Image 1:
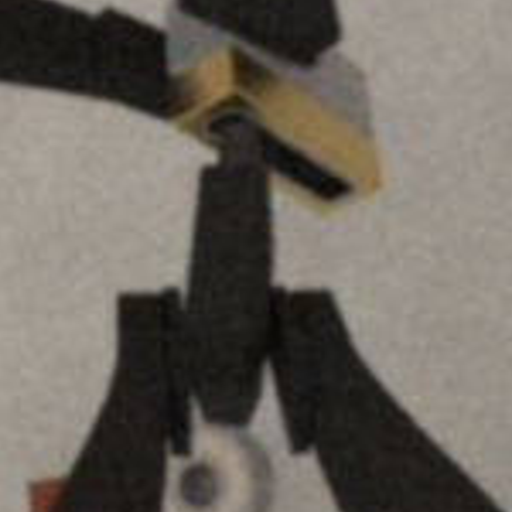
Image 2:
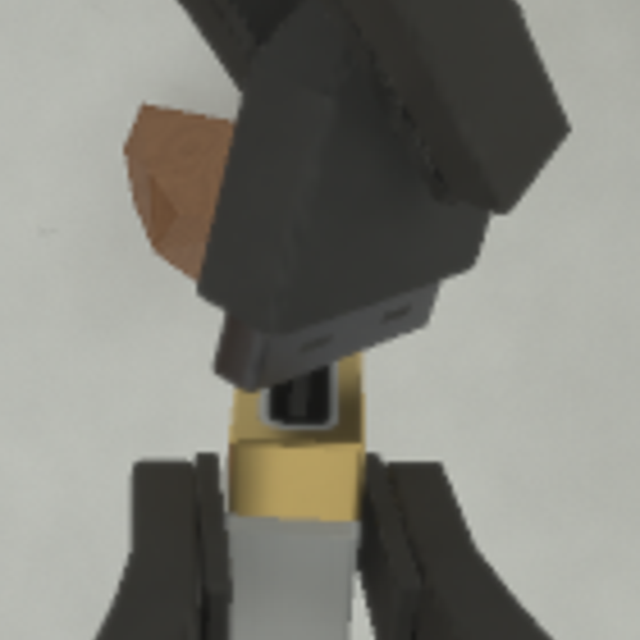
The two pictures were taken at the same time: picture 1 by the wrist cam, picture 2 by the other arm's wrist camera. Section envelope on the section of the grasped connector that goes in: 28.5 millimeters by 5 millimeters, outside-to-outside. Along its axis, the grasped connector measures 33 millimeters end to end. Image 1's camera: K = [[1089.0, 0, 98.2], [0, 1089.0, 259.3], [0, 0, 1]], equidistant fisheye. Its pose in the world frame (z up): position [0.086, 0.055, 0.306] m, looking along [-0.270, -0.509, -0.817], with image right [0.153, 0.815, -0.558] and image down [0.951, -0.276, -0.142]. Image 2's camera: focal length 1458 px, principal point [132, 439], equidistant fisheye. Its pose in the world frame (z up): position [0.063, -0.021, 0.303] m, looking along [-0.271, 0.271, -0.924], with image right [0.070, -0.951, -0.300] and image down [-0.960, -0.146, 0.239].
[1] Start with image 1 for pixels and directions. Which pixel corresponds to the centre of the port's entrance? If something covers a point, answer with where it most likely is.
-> [284, 159]
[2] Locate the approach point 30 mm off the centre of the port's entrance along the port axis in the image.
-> [304, 354]
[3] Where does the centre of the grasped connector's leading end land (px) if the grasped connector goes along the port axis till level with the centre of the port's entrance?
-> [243, 148]
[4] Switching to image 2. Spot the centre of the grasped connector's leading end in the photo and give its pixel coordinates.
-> [327, 346]
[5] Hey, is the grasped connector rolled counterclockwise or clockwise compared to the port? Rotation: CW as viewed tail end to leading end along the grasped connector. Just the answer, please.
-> clockwise
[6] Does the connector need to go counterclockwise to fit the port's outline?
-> Yes
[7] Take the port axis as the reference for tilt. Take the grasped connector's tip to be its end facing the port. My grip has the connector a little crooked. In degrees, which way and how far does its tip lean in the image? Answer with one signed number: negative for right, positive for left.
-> 12°
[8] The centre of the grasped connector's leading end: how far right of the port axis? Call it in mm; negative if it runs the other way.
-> 2
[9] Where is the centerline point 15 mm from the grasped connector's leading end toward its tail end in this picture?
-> [370, 195]
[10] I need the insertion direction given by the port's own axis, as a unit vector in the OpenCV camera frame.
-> [0.01, 0.87, 0.50]
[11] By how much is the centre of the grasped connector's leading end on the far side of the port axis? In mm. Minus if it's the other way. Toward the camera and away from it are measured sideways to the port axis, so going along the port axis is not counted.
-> -6
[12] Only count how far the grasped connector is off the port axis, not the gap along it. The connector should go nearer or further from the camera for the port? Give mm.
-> Further, 6 mm.
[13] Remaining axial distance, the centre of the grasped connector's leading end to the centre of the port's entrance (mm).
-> 4 mm
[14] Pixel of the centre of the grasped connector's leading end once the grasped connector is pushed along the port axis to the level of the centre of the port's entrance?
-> [325, 383]
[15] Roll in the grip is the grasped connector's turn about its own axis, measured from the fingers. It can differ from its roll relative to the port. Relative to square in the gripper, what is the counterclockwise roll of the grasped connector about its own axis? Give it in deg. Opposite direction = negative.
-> 9
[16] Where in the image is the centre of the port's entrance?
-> [301, 351]
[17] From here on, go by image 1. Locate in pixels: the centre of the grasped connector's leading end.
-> [245, 171]
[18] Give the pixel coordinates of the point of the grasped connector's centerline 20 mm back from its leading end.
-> [232, 308]
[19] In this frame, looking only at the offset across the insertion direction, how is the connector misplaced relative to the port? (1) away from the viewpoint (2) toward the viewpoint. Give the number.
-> 2
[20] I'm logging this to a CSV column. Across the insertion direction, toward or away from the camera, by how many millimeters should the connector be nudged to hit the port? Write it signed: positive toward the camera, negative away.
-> -4
